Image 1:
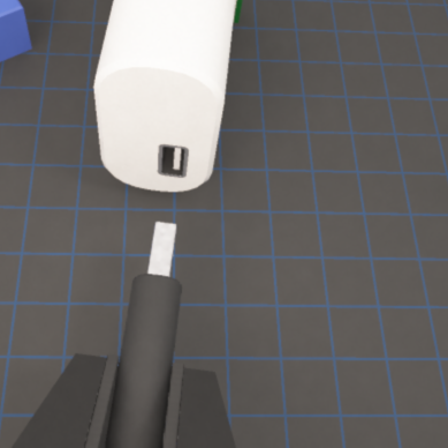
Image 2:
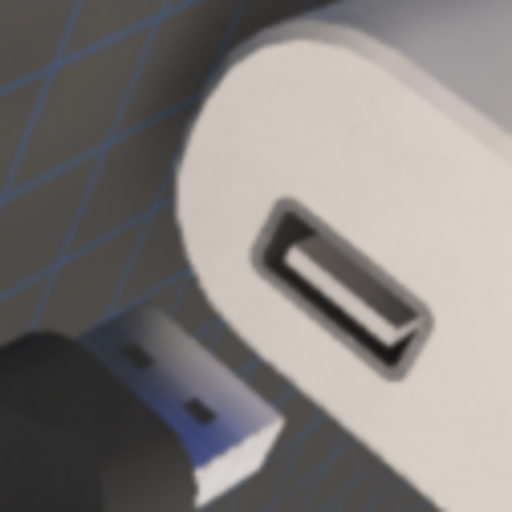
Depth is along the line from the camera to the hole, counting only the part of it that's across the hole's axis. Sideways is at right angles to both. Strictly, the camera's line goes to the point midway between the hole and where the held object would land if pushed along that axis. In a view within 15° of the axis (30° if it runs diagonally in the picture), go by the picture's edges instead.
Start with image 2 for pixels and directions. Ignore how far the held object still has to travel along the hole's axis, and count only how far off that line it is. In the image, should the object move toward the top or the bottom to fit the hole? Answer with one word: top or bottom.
top
